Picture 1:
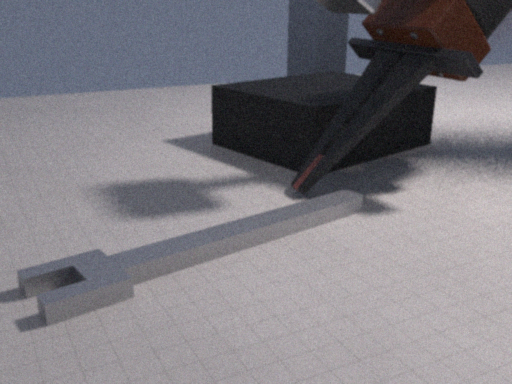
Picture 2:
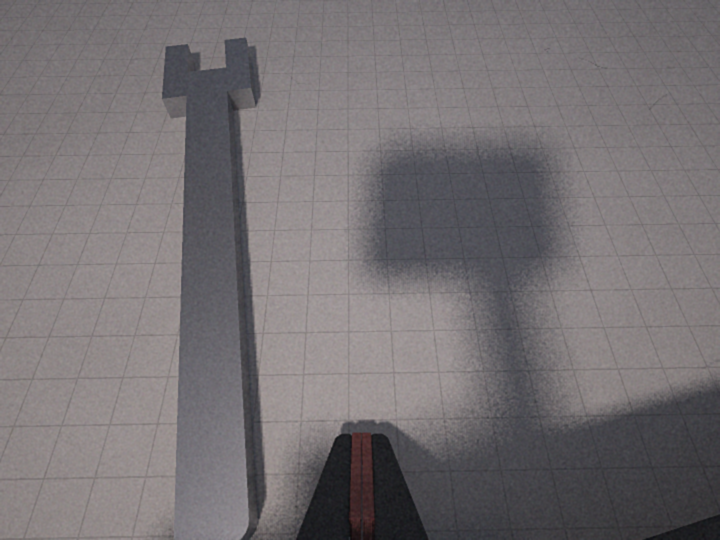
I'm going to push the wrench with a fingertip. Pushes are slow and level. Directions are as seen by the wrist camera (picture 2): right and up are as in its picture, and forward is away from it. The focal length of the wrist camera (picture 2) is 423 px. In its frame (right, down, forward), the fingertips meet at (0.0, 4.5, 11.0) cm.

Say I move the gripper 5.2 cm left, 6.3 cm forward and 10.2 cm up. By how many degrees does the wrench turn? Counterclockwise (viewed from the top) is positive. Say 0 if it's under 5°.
0
